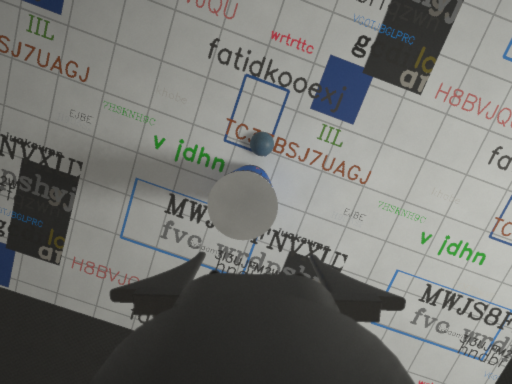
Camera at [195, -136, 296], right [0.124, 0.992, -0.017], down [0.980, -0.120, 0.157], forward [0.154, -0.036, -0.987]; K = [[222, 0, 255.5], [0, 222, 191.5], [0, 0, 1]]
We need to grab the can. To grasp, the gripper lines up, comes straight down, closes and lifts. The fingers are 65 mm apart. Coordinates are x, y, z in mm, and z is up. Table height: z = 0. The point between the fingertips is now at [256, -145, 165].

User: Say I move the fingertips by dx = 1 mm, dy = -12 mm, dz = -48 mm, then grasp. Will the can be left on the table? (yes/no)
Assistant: yes

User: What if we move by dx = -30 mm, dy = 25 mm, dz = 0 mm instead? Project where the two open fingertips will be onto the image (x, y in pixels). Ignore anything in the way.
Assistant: [239, 203] and [347, 206]

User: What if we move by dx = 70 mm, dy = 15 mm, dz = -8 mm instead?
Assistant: [245, 339] and [337, 342]

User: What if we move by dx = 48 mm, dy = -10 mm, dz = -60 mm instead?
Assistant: [219, 275] and [289, 277]

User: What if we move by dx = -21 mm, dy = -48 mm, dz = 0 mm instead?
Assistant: [124, 231] and [228, 233]
